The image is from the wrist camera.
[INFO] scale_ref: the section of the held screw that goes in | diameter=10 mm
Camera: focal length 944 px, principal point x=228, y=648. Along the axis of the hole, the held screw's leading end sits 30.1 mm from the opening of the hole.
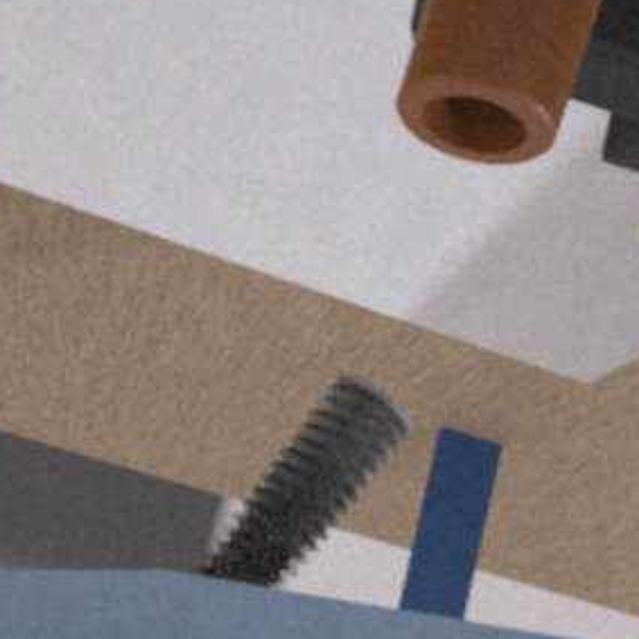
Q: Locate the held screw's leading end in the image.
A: x=377, y=400

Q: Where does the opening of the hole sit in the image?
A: x=473, y=125

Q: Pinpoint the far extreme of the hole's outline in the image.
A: x=465, y=149

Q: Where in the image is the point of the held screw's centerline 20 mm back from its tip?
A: x=255, y=556

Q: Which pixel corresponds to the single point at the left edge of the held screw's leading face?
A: x=340, y=372

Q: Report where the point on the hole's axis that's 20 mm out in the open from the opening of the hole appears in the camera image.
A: x=412, y=317

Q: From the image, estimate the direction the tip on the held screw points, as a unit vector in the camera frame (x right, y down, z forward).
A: [0.62, -0.78, -0.06]

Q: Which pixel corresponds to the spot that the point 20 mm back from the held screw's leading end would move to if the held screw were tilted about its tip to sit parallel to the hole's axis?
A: x=317, y=589

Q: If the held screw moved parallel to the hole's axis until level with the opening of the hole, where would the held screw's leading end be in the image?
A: x=472, y=101

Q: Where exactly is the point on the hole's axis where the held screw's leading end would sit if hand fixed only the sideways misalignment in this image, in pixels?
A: x=382, y=410

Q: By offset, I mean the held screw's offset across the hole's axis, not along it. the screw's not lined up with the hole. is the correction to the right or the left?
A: to the right

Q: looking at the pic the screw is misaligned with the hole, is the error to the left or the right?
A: to the left

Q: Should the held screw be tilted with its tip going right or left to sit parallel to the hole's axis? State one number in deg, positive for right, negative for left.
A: -21

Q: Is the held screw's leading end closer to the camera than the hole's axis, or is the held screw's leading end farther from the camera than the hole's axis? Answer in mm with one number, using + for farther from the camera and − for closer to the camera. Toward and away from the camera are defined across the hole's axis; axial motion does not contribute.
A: -4.7

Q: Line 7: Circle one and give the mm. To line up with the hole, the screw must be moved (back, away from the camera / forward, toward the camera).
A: Back, away from the camera, 4.7 mm

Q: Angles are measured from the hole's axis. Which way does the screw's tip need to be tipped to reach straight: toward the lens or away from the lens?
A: Toward the lens, by 4°.

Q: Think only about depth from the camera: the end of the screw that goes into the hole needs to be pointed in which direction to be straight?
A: Toward the camera
